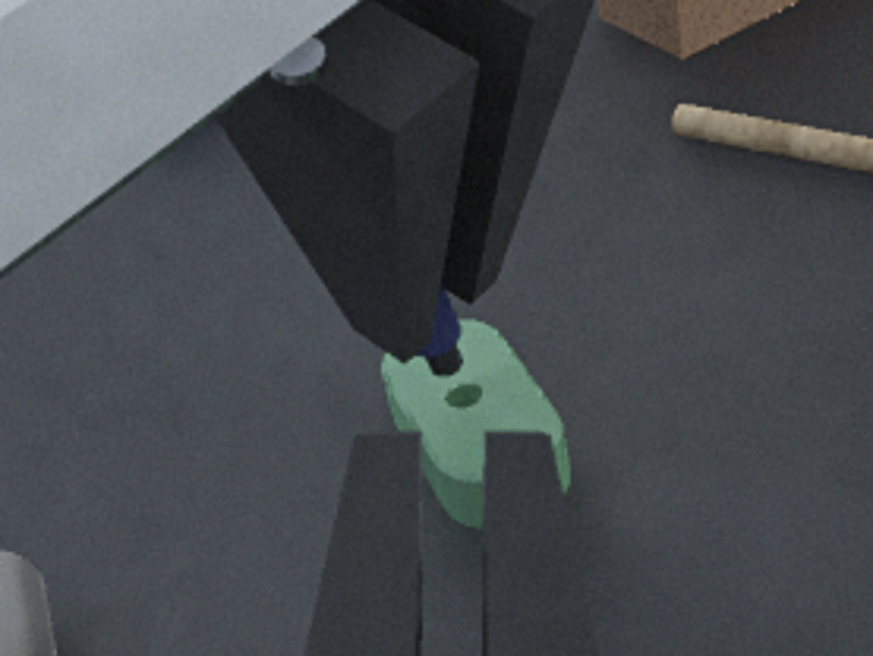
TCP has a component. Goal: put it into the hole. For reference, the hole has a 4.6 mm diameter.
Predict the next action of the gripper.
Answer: Swing the component's back end 8° right and 6° farther from the camera, pivoting on its leading end. Shift the component 1.2 mm right and 1.1 mm closer to the camera. Then push it straight in.
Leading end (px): (447, 365)
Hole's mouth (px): (464, 395)
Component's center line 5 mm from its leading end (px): (435, 338)
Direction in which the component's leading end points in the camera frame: [0.22, 0.71, 0.67]
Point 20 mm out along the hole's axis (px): (435, 267)
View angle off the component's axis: 47°
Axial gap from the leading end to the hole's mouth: 4.3 mm
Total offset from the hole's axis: 1.7 mm
